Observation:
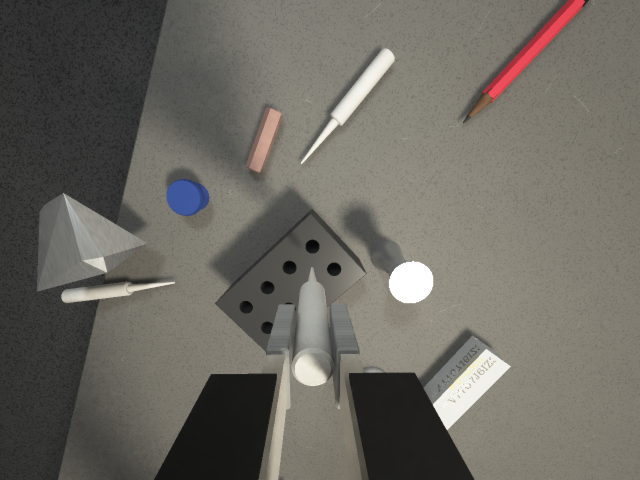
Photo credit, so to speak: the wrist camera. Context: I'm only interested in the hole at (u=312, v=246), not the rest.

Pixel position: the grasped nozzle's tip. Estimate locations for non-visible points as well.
[312, 268]

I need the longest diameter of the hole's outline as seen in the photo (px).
14 px

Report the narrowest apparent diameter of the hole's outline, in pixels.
14 px

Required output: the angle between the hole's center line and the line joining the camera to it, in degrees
13°

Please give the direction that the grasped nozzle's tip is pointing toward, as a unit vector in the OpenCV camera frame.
[0.00, -0.19, 0.98]

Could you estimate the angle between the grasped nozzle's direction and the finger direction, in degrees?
0°

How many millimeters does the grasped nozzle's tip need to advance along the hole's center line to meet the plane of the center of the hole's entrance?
Hard to tell when looking along the axis: probably 3 to 24 mm. A look from the side would help.

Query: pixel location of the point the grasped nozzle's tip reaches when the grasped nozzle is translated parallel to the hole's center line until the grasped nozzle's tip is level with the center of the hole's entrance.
[313, 259]

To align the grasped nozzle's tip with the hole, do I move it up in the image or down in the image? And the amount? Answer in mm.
up, 9.5 mm

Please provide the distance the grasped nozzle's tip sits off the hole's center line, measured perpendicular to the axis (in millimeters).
9.5 mm

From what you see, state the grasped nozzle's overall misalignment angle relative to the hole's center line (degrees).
2°
